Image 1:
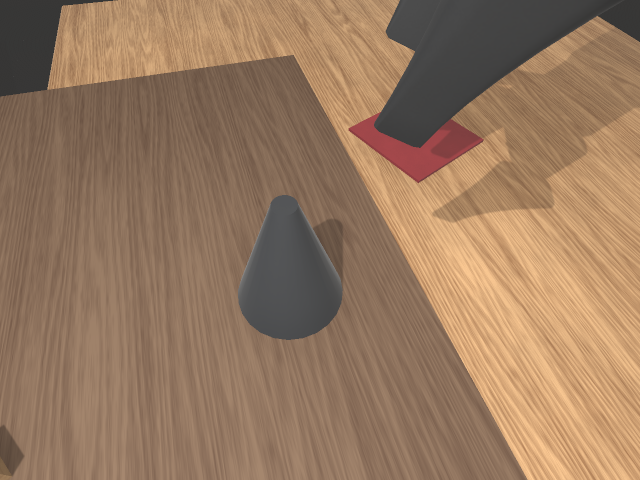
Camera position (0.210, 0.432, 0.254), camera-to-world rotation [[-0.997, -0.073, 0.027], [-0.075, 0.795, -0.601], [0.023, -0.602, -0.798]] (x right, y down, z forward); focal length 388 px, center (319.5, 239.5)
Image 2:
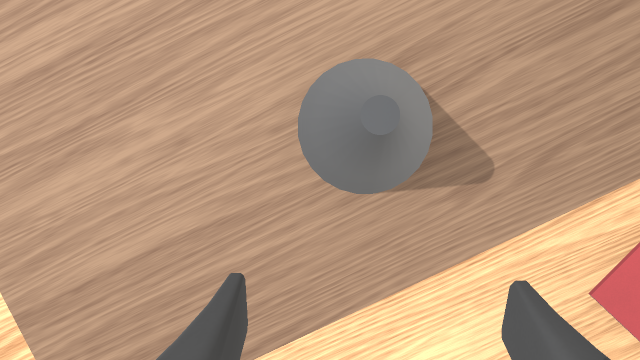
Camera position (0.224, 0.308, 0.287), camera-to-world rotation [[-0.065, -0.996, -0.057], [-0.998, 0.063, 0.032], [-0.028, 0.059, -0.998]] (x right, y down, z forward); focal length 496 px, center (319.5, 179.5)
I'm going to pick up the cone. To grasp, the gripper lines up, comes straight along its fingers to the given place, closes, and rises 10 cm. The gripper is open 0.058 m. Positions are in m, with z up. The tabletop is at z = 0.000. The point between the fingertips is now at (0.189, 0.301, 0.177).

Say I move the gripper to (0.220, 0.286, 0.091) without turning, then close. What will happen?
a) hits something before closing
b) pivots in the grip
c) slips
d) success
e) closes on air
e
